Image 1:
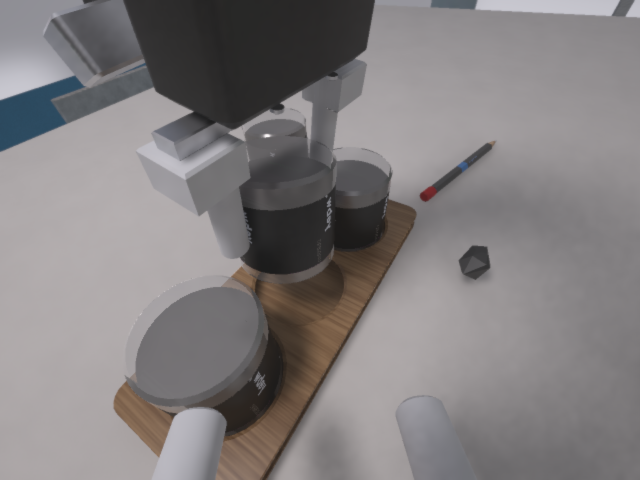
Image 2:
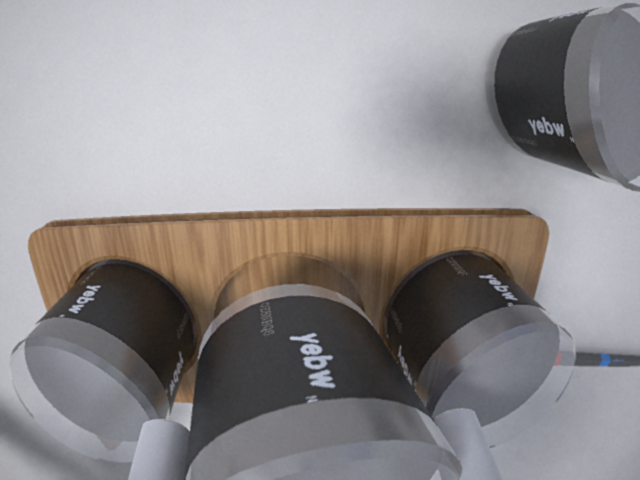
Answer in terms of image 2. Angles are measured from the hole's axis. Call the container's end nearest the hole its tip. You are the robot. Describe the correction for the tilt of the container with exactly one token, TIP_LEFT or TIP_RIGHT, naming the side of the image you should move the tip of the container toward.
TIP_RIGHT
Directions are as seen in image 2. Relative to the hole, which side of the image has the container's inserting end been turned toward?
Left
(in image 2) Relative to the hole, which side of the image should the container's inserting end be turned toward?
Right
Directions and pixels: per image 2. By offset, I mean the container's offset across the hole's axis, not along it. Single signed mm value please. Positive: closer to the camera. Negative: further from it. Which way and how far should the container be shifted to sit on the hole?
-6.1
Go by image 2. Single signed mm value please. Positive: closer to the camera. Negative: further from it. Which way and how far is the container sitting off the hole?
6.1
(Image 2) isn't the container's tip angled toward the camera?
no
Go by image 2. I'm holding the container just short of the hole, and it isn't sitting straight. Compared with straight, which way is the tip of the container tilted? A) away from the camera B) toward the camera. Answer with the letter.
A
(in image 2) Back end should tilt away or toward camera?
away
